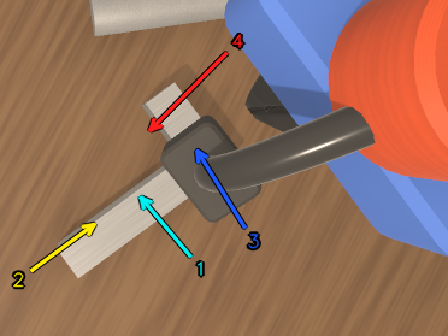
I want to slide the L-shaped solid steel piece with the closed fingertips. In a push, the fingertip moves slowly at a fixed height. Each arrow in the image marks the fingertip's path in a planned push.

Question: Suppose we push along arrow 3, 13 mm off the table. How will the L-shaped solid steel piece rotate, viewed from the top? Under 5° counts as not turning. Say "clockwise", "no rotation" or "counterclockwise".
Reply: counterclockwise
